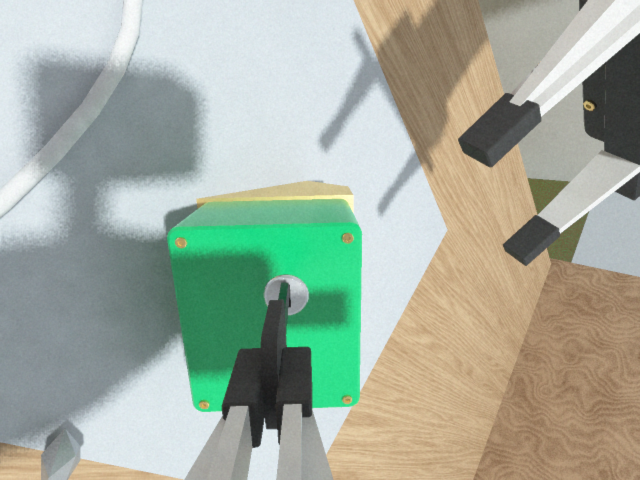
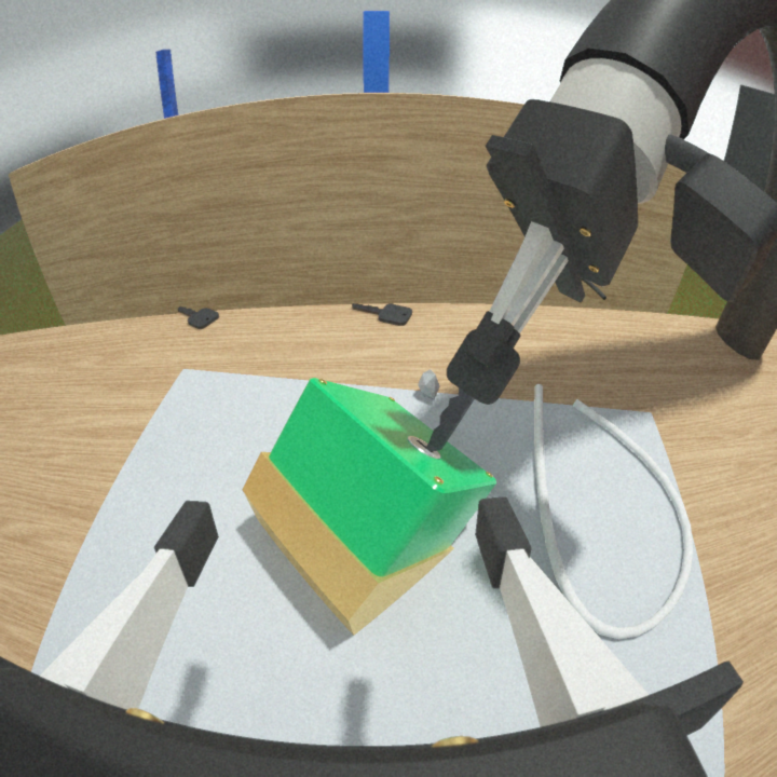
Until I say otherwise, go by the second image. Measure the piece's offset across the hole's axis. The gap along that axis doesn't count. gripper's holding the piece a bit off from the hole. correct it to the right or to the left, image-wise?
to the left
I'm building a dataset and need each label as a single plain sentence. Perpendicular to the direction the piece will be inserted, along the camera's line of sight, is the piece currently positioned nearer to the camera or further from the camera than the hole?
It is positioned nearer to the camera.
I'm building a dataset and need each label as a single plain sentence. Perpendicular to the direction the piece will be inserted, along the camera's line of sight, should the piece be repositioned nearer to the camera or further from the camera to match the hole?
It should be repositioned further from the camera.
